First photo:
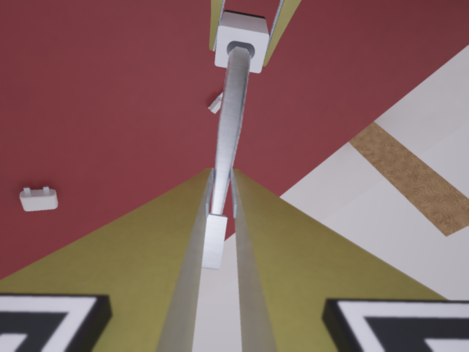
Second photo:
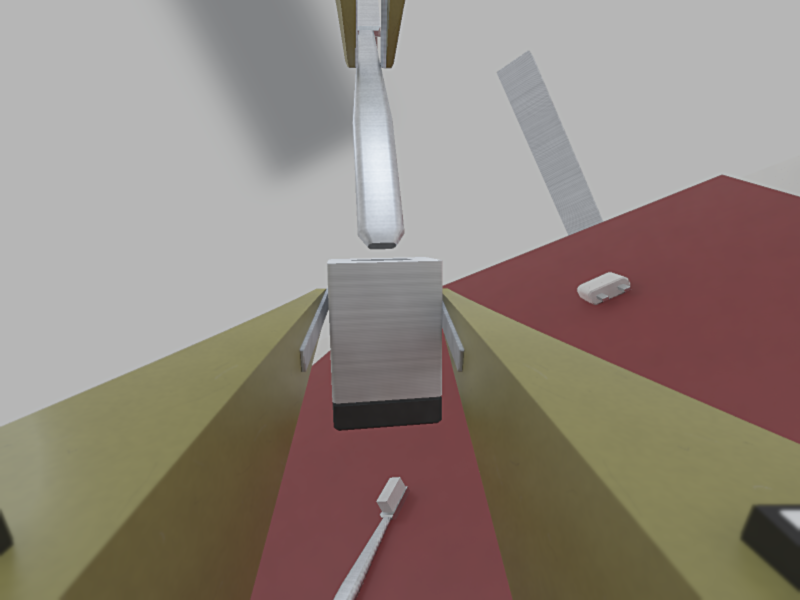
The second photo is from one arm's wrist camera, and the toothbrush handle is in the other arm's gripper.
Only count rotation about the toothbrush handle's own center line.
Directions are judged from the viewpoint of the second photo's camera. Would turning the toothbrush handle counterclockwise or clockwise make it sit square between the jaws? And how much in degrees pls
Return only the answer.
6° clockwise
